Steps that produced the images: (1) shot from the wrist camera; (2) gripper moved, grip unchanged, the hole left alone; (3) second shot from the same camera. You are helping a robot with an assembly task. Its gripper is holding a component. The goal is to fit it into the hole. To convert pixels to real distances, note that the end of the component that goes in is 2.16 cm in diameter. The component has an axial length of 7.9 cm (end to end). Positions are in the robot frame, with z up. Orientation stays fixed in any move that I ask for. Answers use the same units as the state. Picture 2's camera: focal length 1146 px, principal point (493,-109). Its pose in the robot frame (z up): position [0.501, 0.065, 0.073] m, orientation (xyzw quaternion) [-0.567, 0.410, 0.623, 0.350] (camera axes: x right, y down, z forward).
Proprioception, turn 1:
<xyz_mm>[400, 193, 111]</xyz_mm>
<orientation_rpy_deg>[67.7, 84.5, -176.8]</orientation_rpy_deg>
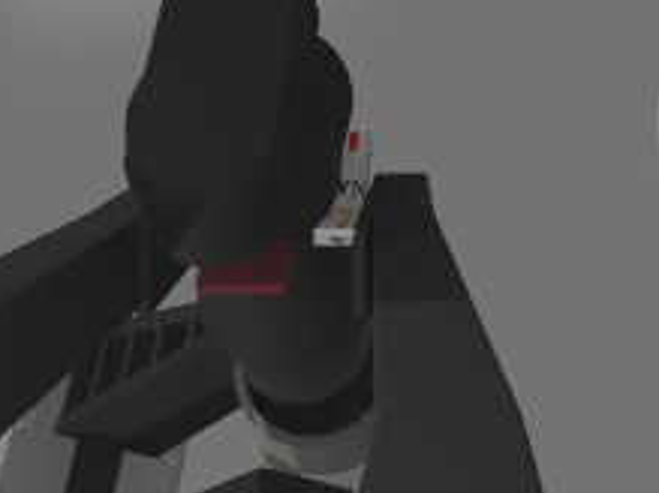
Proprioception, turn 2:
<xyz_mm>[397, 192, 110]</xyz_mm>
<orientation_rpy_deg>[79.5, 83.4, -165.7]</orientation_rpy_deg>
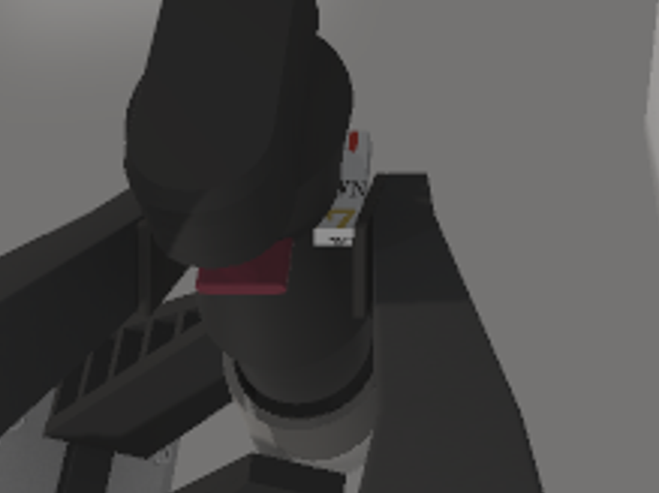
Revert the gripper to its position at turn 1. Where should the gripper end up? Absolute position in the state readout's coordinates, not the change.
[400, 193, 111]
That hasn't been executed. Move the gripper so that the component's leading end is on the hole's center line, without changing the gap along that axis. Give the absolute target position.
[397, 192, 110]
